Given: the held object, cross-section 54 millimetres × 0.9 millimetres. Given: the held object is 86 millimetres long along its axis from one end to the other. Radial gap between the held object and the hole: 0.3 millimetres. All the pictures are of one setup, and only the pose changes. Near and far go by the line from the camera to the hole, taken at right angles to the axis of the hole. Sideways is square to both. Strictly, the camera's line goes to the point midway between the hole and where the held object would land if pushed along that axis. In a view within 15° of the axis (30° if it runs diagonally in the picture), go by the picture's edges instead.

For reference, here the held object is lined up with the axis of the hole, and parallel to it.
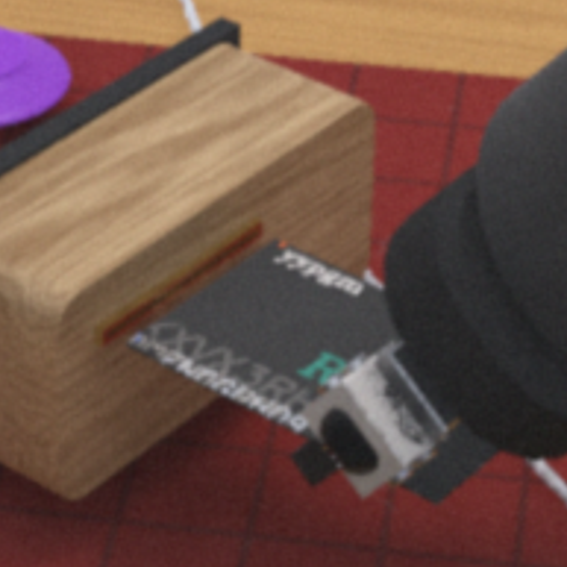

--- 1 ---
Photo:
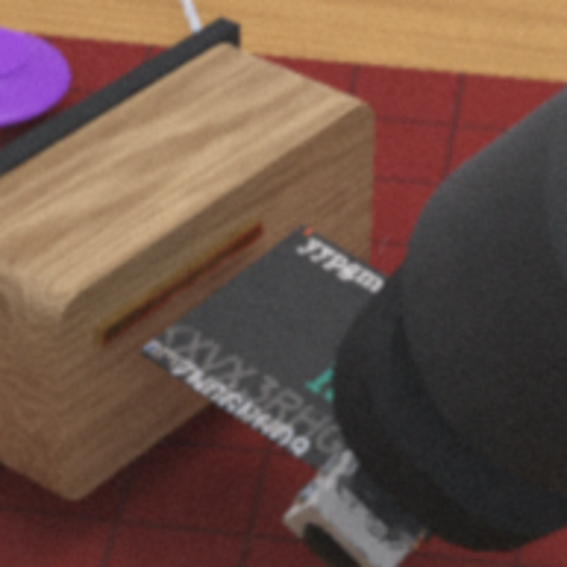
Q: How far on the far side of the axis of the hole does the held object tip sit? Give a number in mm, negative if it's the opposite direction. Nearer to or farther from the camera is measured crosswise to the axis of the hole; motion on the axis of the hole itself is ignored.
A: 5
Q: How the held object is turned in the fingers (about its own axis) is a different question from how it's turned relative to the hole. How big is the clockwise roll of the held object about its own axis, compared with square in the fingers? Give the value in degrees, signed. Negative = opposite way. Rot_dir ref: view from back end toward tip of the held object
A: 9
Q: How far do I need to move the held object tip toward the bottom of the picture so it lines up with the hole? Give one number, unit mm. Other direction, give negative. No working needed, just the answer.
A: 3
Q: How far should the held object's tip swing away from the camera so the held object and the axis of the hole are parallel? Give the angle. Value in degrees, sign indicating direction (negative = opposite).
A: -2
